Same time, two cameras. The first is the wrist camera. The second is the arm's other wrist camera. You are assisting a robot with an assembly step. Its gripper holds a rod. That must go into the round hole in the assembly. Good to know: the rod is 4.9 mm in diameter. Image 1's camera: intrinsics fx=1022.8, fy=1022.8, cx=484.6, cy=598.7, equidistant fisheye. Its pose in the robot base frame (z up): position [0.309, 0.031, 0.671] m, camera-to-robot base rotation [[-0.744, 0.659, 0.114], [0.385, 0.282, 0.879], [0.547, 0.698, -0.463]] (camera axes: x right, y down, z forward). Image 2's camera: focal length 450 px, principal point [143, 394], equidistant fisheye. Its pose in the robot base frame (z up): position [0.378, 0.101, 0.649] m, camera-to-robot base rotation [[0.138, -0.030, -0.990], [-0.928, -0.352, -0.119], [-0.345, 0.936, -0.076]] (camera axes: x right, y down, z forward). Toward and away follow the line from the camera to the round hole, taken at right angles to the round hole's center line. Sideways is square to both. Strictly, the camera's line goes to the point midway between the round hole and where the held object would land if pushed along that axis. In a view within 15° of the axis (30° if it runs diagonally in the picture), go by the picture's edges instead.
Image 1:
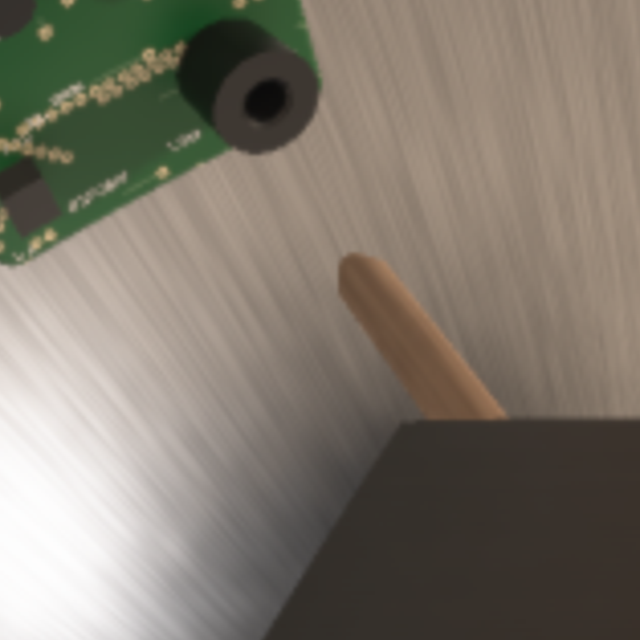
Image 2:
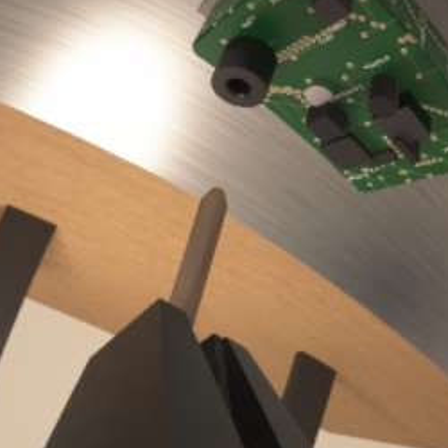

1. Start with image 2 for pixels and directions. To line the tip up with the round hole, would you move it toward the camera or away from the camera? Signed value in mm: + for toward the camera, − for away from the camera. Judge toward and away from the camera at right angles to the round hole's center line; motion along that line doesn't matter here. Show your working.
Image 2: tip at [217, 191], round hole at [238, 87]
Image 1: tip at [351, 264], round hole at [267, 103]
Let g be the gap along the axis, d the offset away from image 2's camera, and s the offset to the right in image 2
s ≈ 3.5 mm
In image 2 it looks 19.1 mm out along the axis: 0.7 g + 0.71 d - 0.02 s = 19.1
In image 1 it looks -5.4 mm across the axis (right is positive): 1.0 d + 0.01 s = -5.4
Solving: g = 32.9 mm, d = -5.4 mm
So: -5.4

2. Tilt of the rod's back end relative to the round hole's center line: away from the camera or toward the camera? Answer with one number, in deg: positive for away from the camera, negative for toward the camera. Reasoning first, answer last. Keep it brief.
Tip at [217, 191]
20 mm back along its center line: [189, 287]
If it were straight, that would be at [182, 287]
The difference has a component of 2.6 px toward the camera
At about 1.98 px/mm, that's 2.6 / 1.98 = 1.3 mm
Its back end leans asin(1.3 / 20) = 4° that way, so its tip points away from the camera
So: -4

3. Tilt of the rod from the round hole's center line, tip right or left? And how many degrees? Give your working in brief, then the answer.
Tip at [217, 191]
20 mm back along its center line: [189, 287]
If it were straight, that would be at [182, 287]
The difference has a component of 6.0 px right
At about 6.12 px/mm, that's 6.0 / 6.12 = 1.0 mm
Its back end leans asin(1.0 / 20) = 3° that way, so its tip points left
So: Left, 3 degrees

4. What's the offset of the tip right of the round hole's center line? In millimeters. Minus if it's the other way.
+3.5
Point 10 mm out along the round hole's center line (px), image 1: [306, 138]
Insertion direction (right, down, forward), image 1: [-0.55, -0.70, 0.46]
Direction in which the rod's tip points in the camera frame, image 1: [-0.48, -0.73, 0.49]
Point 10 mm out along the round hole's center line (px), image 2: [226, 117]
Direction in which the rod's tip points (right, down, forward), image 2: [0.29, -0.95, 0.14]
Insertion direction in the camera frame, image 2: [0.34, -0.94, 0.08]
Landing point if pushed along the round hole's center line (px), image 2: [259, 78]
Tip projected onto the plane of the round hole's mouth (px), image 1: [214, 122]

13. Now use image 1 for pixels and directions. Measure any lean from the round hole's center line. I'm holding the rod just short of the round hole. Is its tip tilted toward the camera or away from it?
Away from the camera.
